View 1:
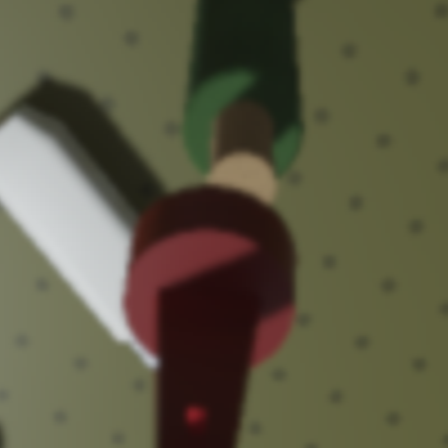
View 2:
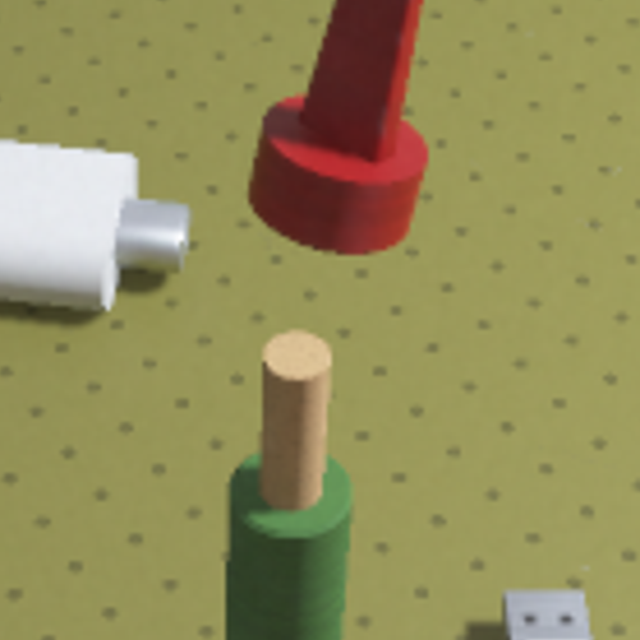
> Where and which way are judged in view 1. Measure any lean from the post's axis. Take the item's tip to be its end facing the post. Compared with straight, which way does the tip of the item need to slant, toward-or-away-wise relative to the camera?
Away from the camera
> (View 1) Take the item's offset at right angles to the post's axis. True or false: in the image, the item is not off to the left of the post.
False
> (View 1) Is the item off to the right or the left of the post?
It's off to the left.
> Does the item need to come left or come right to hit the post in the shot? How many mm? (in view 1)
Right, 2.8 mm
